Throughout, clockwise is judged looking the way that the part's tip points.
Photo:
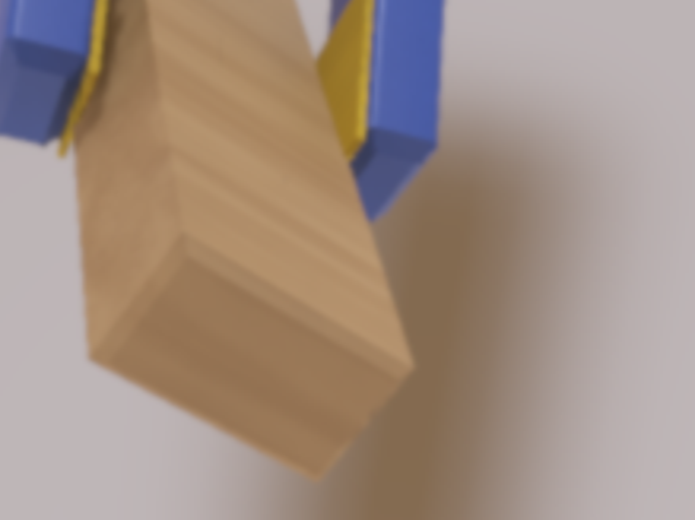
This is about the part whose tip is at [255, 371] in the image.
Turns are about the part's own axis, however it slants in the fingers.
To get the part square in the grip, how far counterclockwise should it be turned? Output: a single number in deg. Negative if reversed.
-19.6
